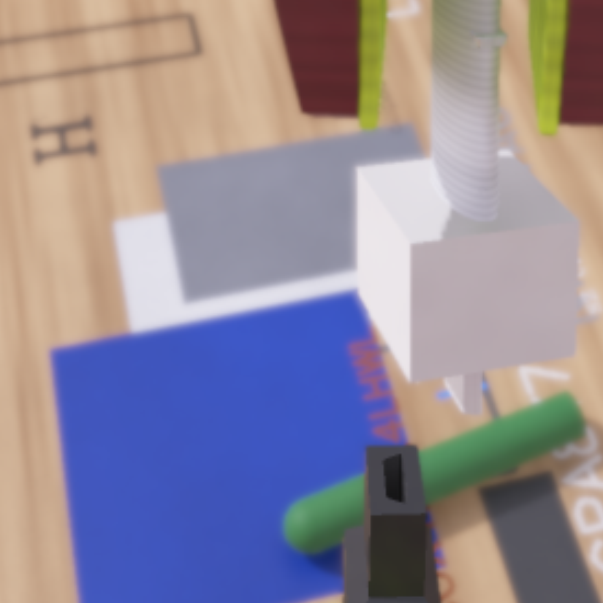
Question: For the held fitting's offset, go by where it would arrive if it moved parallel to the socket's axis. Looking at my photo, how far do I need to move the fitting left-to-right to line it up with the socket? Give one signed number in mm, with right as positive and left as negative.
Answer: -4.8 mm

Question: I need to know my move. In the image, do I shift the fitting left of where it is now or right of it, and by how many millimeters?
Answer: Left of it, 4.8 mm

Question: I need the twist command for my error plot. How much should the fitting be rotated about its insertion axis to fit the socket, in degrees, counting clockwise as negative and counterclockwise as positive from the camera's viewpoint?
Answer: -12°

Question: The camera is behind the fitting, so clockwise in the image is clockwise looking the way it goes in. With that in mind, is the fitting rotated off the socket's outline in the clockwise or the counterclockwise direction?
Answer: It's rotated off in the counterclockwise direction.

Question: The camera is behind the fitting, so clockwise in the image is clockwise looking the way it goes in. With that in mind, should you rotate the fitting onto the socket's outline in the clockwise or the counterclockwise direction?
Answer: Rotate it in the clockwise direction.

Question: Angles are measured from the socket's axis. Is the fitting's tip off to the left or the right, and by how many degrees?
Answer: The right, 2°

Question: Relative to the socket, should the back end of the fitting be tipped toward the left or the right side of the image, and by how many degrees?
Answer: Toward the right side, 2 degrees

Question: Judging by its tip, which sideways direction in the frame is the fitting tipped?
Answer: Right
